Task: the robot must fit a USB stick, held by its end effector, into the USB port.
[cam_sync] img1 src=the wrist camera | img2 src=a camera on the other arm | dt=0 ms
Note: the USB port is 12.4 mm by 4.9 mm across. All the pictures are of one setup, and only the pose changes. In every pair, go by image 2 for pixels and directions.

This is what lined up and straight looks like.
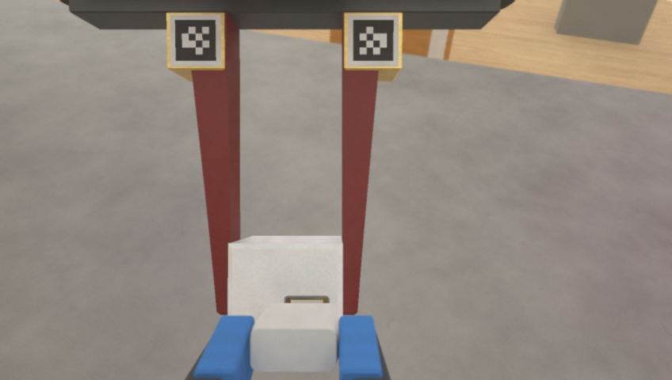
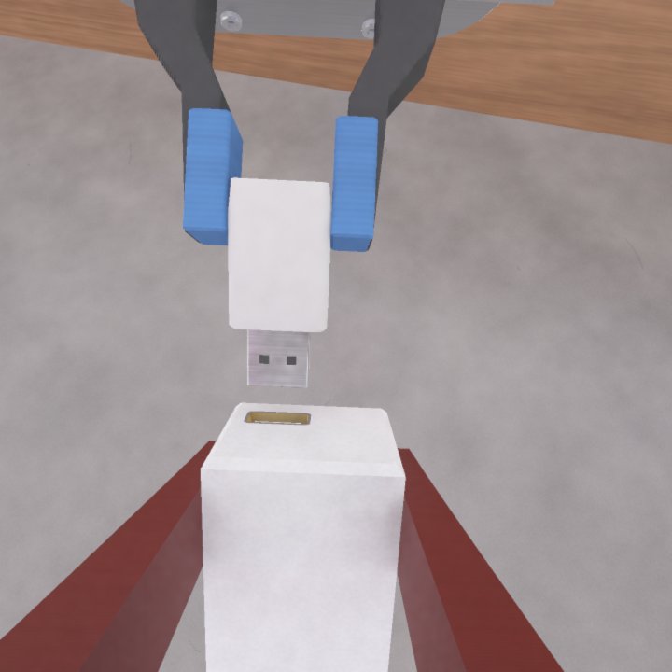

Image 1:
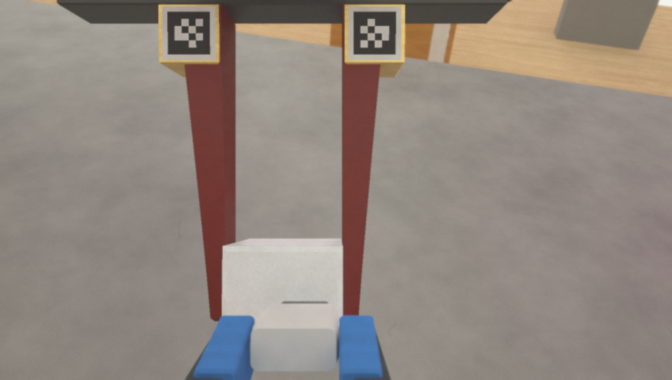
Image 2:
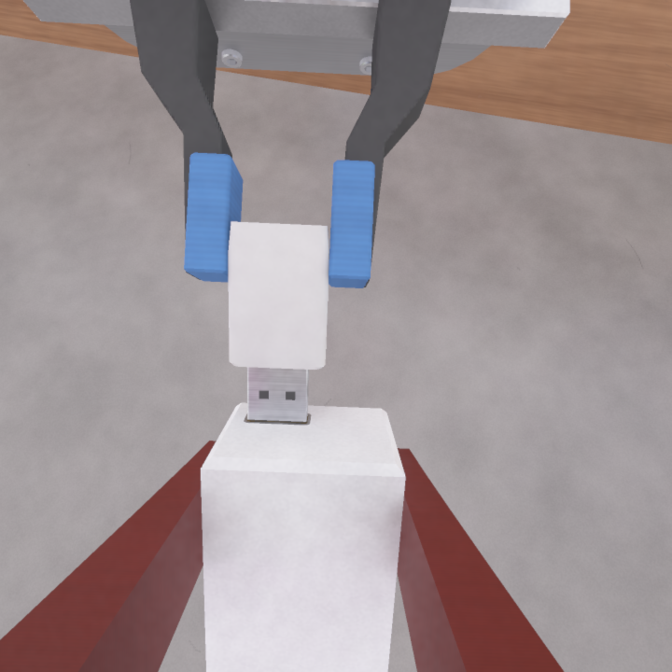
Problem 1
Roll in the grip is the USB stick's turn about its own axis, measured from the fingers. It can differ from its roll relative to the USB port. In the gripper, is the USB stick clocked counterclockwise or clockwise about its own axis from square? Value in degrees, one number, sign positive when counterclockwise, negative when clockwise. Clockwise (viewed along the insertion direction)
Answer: 0

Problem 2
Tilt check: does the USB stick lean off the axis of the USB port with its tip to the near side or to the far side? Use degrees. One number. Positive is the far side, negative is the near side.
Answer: 0

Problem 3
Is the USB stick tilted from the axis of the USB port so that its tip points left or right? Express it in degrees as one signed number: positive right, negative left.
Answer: 0

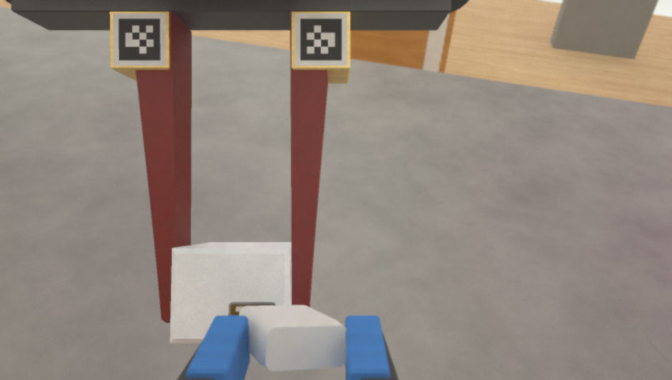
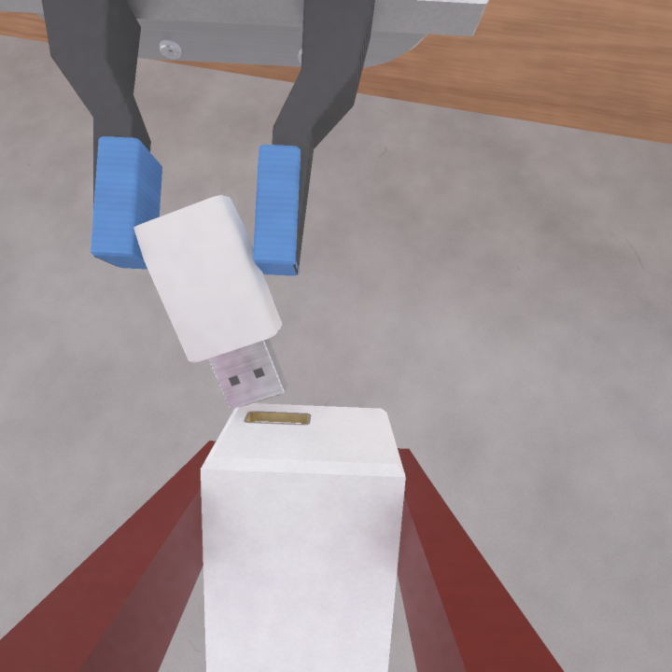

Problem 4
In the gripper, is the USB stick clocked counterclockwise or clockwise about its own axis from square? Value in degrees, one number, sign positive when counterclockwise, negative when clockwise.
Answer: -3

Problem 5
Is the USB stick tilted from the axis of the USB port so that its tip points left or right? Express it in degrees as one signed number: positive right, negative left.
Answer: +22

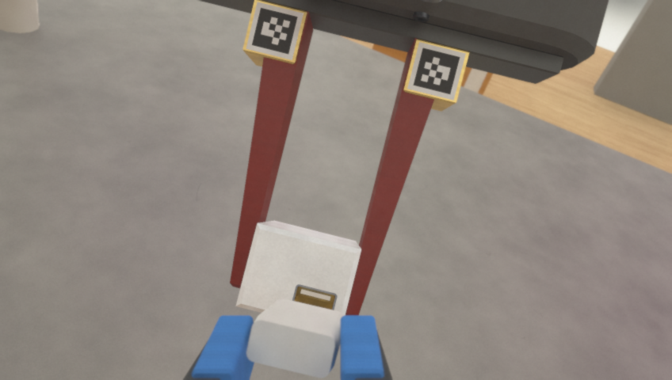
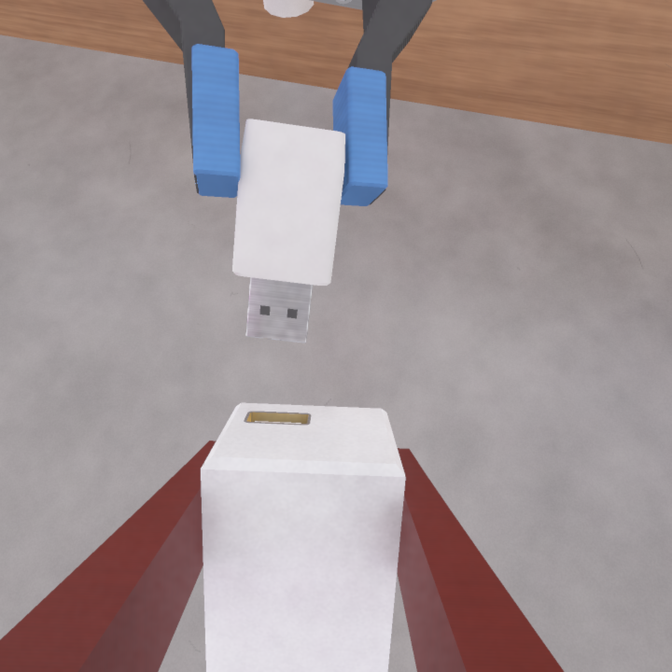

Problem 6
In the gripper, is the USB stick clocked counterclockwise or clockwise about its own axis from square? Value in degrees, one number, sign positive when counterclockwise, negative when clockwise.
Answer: -12

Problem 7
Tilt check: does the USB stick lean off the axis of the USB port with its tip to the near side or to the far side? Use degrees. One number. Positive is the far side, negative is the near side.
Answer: +1

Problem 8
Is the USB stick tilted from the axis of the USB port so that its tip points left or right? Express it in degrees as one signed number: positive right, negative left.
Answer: -4
